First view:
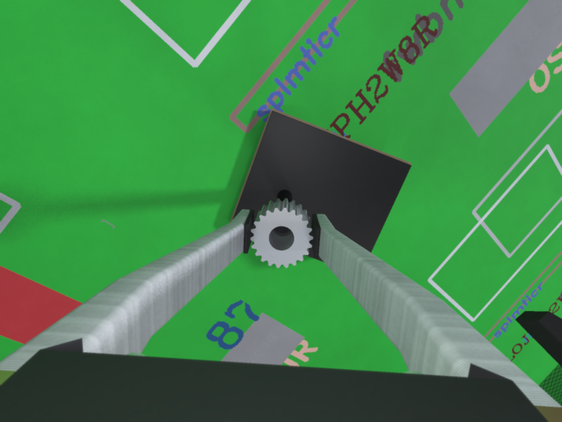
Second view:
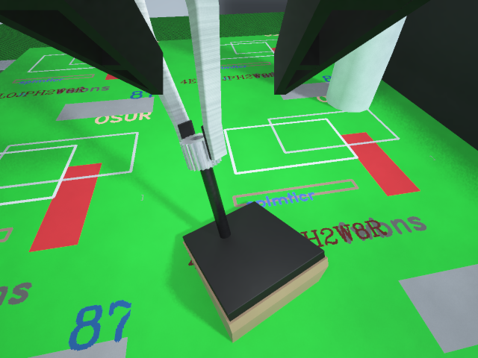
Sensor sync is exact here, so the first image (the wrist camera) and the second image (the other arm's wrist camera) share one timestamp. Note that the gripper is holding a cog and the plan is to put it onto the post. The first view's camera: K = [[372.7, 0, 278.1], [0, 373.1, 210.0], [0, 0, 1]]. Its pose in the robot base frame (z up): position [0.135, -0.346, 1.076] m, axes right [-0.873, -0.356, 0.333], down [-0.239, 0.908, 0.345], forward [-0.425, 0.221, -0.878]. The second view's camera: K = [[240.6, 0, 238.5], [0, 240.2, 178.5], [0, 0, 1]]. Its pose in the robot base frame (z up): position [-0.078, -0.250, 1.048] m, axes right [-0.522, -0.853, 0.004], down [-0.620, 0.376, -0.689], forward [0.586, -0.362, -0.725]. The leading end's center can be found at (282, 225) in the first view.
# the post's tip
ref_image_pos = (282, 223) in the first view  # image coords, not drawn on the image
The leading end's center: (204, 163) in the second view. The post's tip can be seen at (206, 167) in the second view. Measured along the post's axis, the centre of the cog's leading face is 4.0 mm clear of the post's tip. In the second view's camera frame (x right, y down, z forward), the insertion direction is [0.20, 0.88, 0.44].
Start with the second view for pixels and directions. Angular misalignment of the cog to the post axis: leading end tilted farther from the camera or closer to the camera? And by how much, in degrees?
0°

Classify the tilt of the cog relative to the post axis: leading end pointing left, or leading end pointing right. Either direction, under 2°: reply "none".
none
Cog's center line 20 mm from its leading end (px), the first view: (281, 237)
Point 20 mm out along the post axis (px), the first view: (281, 235)
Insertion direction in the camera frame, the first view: [0.03, -0.23, 0.97]
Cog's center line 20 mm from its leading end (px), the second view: (197, 138)
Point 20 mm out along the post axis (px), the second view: (199, 144)
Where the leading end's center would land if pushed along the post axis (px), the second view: (206, 167)
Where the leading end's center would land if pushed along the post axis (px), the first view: (282, 223)

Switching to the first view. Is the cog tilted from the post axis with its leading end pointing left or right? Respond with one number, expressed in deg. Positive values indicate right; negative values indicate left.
0
